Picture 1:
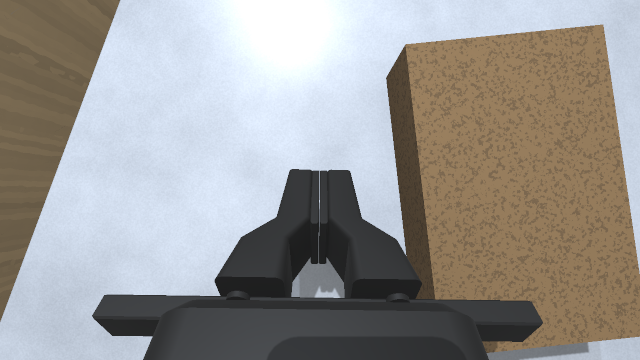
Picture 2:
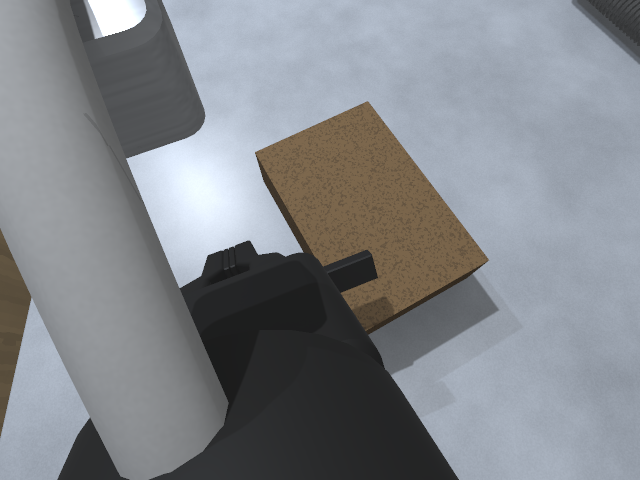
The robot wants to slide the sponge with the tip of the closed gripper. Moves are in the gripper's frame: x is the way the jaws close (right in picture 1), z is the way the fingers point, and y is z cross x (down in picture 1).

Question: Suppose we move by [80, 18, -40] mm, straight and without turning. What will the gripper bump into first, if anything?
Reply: The sponge
